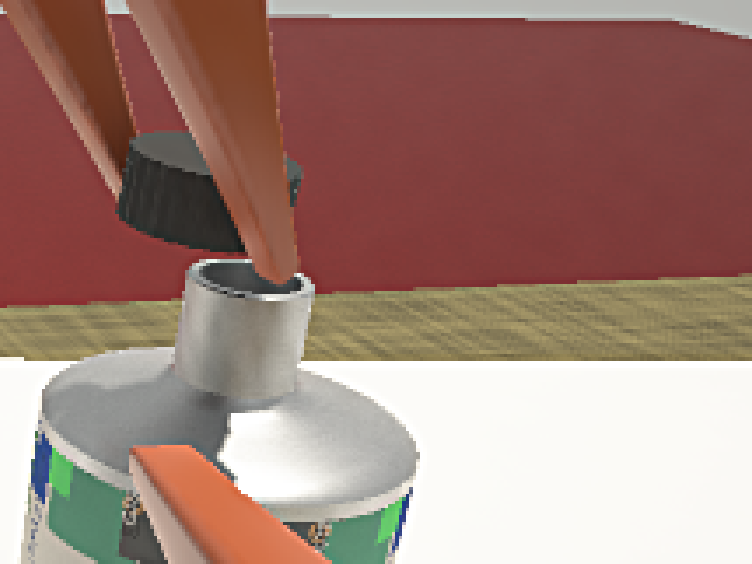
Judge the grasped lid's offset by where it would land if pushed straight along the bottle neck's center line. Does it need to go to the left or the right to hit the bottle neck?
right
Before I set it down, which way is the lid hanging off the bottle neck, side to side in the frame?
Left
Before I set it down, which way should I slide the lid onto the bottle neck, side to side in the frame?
Right
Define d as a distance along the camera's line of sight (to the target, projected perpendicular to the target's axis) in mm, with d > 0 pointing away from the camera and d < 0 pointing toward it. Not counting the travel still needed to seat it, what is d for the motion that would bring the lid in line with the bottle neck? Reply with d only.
11.5
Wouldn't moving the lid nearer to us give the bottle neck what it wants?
No
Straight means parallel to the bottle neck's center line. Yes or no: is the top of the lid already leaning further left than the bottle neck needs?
no
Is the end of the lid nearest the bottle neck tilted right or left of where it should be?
left
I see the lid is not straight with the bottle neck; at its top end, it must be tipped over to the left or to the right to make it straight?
It must be tipped to the left.
